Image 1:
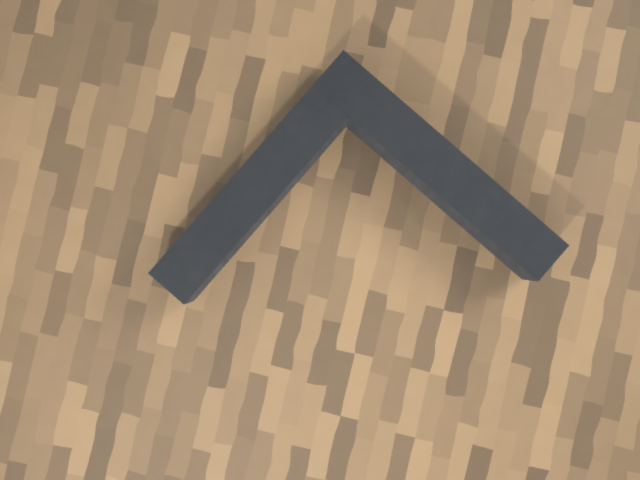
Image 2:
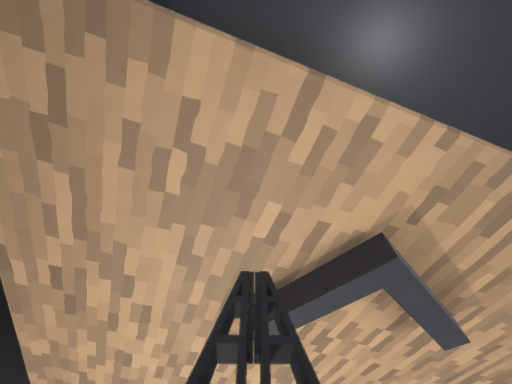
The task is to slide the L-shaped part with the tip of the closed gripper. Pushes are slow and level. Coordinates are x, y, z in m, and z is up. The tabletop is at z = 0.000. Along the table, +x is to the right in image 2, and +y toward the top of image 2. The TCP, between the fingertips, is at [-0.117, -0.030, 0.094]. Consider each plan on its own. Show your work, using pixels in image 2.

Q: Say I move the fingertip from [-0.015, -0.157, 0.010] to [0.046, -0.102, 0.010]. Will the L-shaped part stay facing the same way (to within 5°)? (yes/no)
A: Center of mass: [365, 298]
Path: [360, 293] to [445, 253]
Looking along the push, its line passes 0.002 m left of the center of mass.
That leaves almost no lever to turn it.
Answer: yes

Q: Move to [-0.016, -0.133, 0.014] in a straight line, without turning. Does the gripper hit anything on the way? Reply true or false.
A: Path of the gripper's tip: [254, 277] to [366, 281]
Height above the table: 0.094 m to 0.014 m
After 0.135 m, a finger hits the L-shaped part at [359, 278].
Answer: true

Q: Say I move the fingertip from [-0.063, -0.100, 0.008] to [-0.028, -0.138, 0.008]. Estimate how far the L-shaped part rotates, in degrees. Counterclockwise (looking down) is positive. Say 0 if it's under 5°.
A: Center of mass: [365, 298]
Path: [318, 250] to [350, 280]
The line of the push goes through the center of mass.
That leaves almost no lever to turn it.
Answer: 0

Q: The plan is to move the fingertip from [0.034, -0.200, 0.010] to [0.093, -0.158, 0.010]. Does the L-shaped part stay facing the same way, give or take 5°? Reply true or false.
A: Center of mass: [365, 298]
Path: [397, 320] to [470, 295]
Looking along the push, its line passes 0.062 m right of the center of mass.
Pushing on the right turns it counterclockwise.
Answer: false

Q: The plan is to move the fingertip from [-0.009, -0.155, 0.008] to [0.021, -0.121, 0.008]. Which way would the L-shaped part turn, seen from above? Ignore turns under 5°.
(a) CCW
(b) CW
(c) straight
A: Center of mass: [365, 298]
Path: [366, 291] to [408, 268]
Looking along the push, its line passes 0.001 m right of the center of mass.
That leaves almost no lever to turn it.
Answer: c

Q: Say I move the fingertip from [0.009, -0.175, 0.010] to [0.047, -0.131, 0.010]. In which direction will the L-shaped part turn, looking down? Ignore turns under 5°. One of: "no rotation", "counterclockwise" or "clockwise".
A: Center of mass: [365, 298]
Path: [380, 306] to [434, 277]
Looking along the push, its line passes 0.027 m right of the center of mass.
Pushing on the right turns it counterclockwise.
Answer: counterclockwise

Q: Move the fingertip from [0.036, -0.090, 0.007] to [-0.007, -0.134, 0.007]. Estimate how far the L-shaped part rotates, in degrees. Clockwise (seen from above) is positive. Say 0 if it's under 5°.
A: Center of mass: [365, 298]
Path: [436, 241] to [373, 276]
Looking along the push, its line passes 0.012 m right of the center of mass.
Pushing on the right turns it counterclockwise.
Answer: -15

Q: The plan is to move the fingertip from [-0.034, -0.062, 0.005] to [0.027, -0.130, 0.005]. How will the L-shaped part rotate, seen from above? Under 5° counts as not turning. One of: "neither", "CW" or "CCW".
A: Center of mass: [365, 298]
Path: [360, 213] to [409, 271]
Looking along the push, its line passes 0.047 m left of the center of mass.
Pushing on the left turns it clockwise.
Answer: CW
